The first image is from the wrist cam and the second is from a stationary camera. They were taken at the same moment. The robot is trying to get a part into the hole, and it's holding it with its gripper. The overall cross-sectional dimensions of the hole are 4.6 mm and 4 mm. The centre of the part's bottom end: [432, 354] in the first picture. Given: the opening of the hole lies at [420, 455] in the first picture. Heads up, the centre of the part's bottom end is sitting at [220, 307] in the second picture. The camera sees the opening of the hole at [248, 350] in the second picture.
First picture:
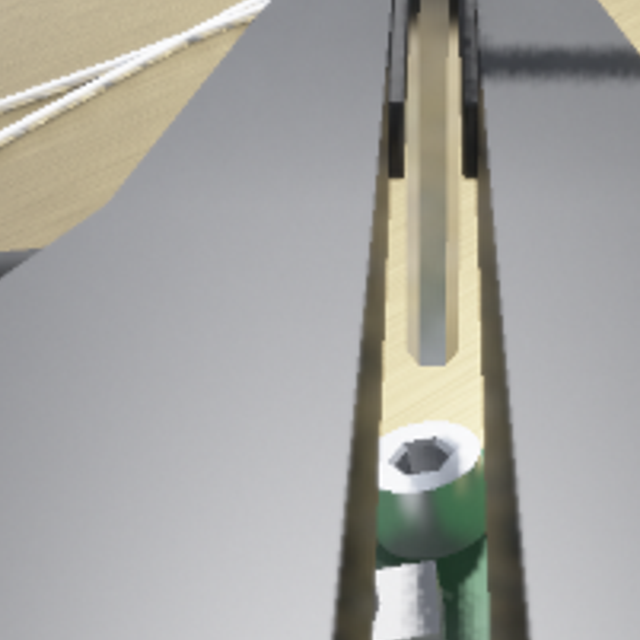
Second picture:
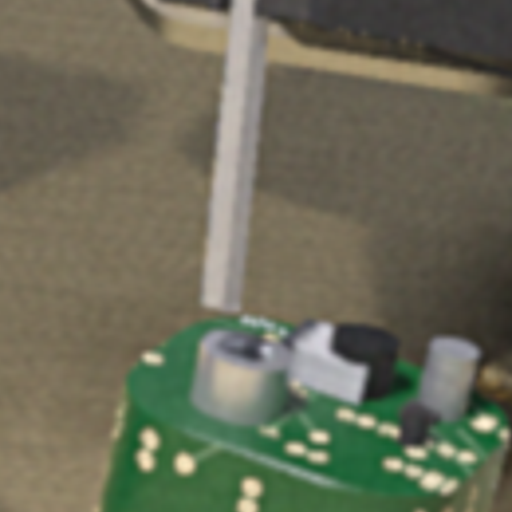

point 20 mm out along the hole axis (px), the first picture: [376, 231]
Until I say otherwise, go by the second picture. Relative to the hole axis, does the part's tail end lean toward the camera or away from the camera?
away
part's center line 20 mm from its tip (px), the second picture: [240, 110]
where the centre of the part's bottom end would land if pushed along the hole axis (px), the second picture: [208, 359]
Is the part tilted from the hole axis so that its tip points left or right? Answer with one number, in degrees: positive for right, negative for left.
+6.3
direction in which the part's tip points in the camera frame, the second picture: [-0.09, 0.97, 0.23]
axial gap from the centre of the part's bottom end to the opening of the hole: 0.6 cm
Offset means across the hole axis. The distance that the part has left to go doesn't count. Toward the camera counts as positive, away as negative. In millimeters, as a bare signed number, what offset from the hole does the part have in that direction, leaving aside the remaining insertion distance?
4
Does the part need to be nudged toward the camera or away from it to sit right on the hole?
Away from it
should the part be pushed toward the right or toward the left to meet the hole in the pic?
toward the right
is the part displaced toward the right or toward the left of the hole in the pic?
toward the left
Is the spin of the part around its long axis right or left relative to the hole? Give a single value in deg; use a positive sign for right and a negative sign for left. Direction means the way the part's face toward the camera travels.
-3.7
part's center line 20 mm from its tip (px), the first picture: [433, 145]
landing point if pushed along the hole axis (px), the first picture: [444, 415]
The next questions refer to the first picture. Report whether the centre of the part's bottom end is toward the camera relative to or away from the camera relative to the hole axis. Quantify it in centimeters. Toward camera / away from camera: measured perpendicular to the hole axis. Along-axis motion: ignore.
0.5 cm away
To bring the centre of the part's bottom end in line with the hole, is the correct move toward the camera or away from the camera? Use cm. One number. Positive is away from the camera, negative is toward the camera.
-0.5
